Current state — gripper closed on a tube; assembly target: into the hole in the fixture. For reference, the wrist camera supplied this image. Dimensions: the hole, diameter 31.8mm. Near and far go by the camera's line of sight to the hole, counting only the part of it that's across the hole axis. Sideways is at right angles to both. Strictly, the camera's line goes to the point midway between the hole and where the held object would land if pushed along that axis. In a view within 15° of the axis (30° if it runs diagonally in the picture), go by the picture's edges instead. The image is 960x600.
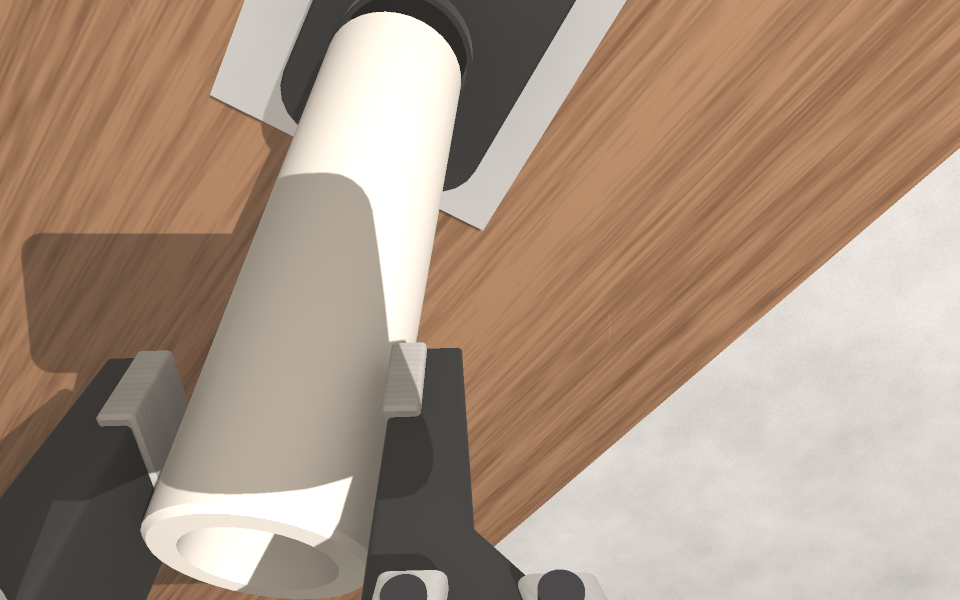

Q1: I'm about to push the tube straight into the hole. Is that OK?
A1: No. Tilt the tube's tail end 18.1° toward the viewer, pivoting on its tip. Shift the tube 1 mm to the right. Then push it straight in.
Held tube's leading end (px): [393, 75]
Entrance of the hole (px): [402, 63]
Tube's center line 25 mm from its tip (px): [375, 142]
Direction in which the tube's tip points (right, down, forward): [0.08, -0.76, 0.64]
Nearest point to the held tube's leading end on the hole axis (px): [398, 75]
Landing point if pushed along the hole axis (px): [397, 63]
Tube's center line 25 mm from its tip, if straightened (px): [382, 109]
